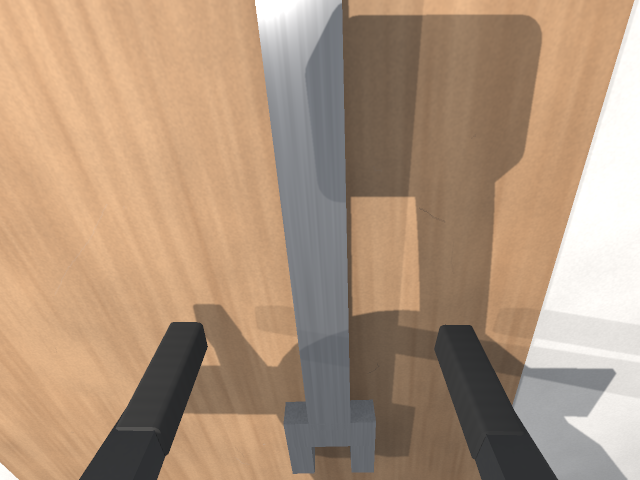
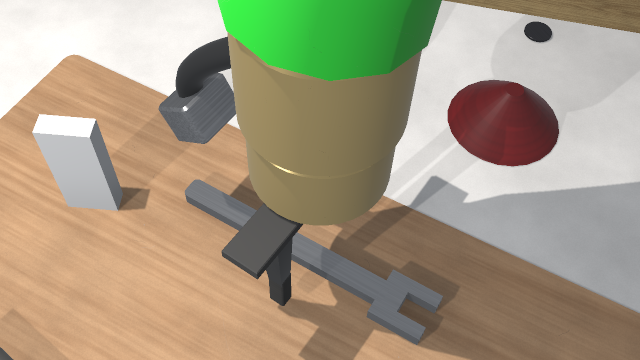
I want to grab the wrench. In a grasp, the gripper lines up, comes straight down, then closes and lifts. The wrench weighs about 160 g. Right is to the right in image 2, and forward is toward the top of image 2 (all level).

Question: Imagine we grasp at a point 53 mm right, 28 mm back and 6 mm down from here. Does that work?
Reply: Yes.
